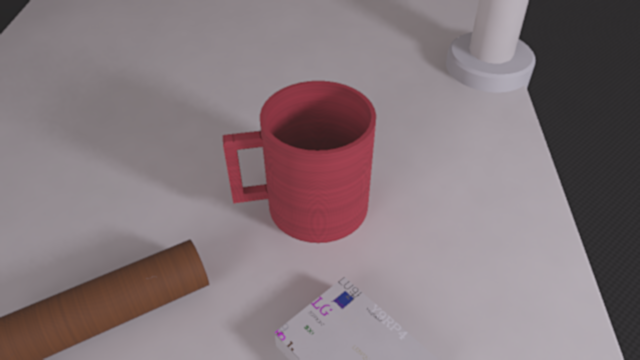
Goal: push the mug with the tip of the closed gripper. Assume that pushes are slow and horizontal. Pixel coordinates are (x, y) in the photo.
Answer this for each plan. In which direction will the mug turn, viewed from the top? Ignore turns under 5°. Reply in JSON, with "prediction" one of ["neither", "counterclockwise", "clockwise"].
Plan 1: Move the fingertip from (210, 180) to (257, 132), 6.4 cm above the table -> {"prediction": "clockwise"}
